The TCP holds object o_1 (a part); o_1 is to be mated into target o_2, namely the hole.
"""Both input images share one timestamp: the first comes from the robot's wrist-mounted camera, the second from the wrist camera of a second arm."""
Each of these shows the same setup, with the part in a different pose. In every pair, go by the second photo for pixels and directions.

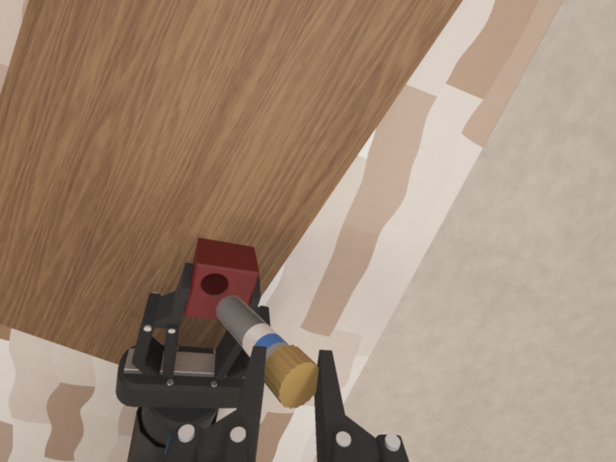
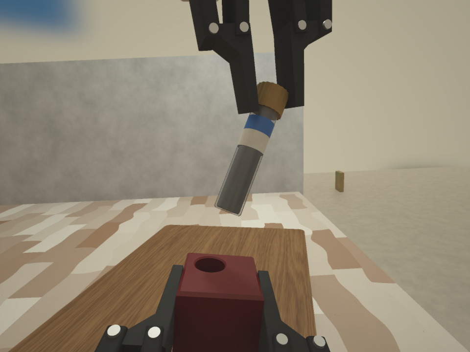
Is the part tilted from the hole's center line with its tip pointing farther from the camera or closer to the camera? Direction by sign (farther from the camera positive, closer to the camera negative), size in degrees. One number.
-16
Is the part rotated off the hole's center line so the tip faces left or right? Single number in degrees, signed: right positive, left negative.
-16
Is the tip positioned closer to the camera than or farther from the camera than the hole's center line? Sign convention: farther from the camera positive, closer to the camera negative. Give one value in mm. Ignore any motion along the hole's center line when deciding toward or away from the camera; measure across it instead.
6

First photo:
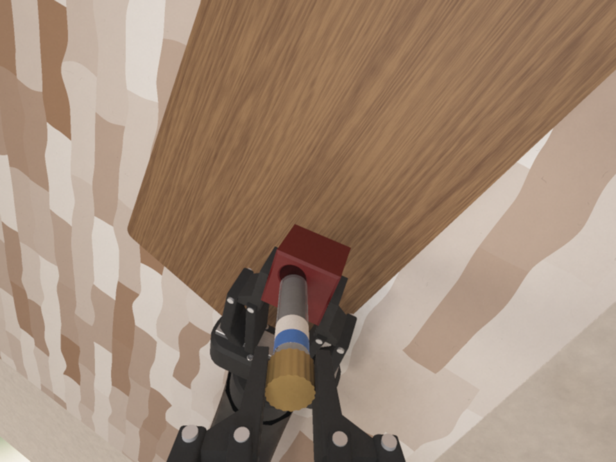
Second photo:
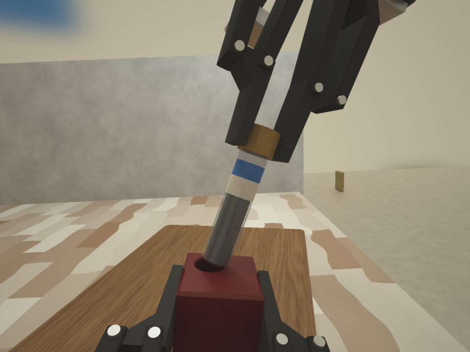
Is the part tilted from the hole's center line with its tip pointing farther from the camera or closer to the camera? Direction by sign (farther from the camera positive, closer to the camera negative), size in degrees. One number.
-8
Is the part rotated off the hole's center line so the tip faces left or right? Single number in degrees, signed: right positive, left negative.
-15
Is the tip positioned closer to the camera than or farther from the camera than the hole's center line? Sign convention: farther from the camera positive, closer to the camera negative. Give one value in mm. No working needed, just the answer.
-2

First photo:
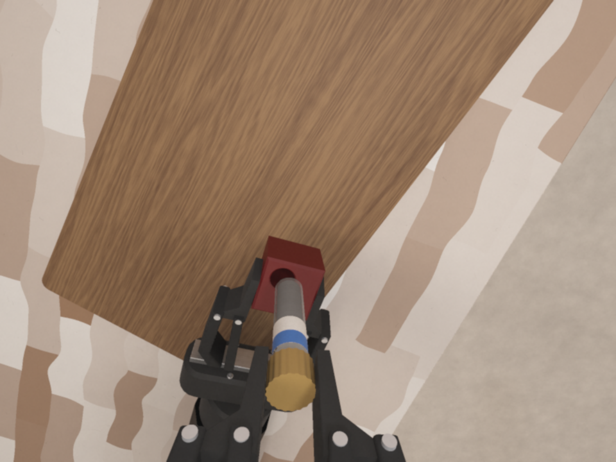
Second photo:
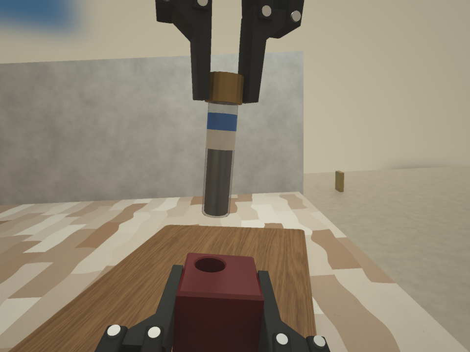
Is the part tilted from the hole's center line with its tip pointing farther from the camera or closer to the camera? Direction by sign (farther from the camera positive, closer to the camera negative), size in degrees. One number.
0
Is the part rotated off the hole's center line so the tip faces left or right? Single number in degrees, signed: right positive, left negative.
1
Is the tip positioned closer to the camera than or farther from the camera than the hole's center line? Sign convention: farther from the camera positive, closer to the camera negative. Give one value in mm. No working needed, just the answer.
10

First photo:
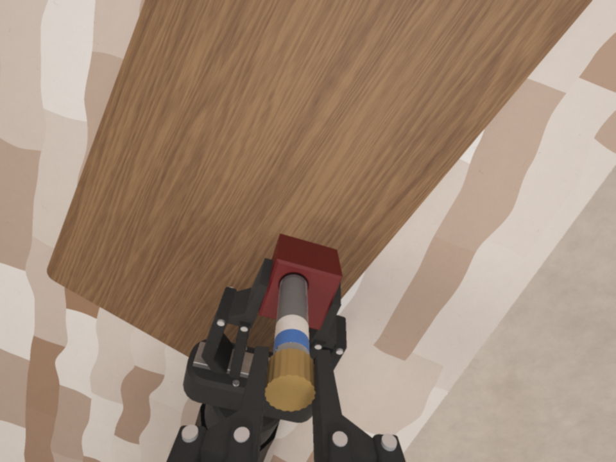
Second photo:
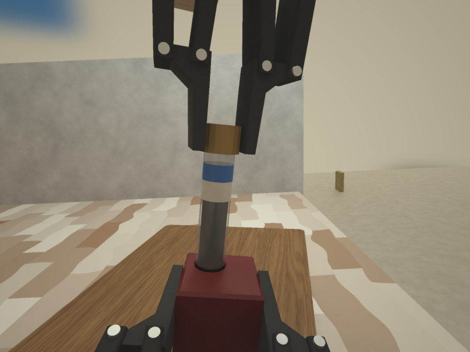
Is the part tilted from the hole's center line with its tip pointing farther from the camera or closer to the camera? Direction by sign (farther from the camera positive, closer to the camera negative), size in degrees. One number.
0
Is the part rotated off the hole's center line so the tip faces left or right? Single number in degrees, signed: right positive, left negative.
0
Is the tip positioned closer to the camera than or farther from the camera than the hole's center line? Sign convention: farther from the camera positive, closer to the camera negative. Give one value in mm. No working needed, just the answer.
0
